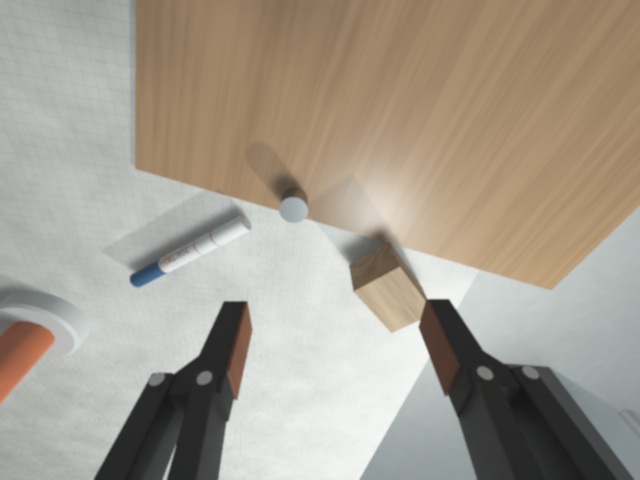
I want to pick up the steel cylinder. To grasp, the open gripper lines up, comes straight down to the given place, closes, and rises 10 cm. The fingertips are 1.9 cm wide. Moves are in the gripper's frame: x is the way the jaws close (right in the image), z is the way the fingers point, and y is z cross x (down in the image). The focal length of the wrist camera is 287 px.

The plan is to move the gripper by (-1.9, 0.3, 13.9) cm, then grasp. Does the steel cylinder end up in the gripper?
Yes.

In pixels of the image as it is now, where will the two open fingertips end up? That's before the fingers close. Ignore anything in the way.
(257, 194) and (347, 194)

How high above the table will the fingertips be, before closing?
1.0 cm

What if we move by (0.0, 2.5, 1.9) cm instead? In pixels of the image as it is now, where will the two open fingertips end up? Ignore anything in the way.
(262, 321) and (401, 319)

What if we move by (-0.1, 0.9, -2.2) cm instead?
(239, 372) and (431, 369)

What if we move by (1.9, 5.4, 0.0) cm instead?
(296, 382) and (435, 380)

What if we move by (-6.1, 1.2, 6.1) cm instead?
(175, 258) and (296, 256)

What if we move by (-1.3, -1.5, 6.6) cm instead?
(244, 216) and (371, 215)

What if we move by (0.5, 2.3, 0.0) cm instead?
(266, 347) and (422, 344)

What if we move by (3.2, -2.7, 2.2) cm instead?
(319, 237) and (484, 236)

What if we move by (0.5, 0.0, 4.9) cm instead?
(273, 252) and (403, 251)
